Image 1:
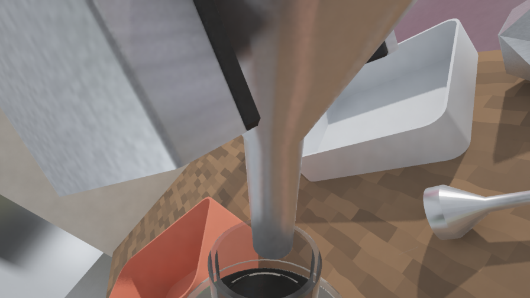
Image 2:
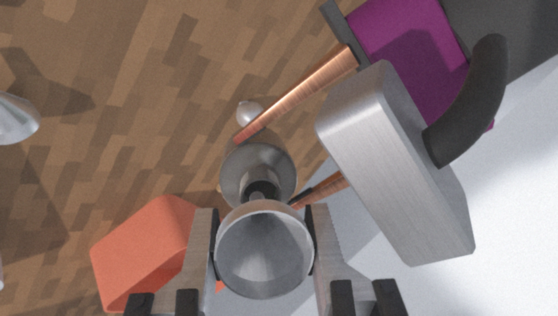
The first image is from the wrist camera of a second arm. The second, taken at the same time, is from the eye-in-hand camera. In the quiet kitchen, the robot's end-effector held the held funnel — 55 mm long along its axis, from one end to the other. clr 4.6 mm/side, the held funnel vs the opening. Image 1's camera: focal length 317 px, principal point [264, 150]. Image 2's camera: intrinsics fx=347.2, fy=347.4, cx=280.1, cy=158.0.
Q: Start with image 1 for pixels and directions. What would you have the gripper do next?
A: It's lined up and straight, so guide it straight in.

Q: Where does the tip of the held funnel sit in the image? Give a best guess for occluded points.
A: [272, 243]

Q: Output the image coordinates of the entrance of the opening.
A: [264, 255]

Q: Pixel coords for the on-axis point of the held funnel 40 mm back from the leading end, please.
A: [274, 18]

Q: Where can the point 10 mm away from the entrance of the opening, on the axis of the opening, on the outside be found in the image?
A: [264, 214]

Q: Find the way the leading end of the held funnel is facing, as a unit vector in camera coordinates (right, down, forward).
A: [0.01, 0.87, 0.50]

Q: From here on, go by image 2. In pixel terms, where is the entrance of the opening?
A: [261, 197]

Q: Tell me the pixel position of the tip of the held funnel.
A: [256, 198]

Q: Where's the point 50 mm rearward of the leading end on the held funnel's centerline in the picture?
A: [263, 249]

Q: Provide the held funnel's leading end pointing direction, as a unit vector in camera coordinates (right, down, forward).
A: [-0.12, -0.26, 0.96]

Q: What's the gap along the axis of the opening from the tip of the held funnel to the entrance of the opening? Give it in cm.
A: 0.14 cm

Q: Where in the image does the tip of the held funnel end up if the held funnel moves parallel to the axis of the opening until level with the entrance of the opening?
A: [256, 197]

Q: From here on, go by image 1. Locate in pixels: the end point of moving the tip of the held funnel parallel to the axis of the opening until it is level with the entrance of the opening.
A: [272, 248]
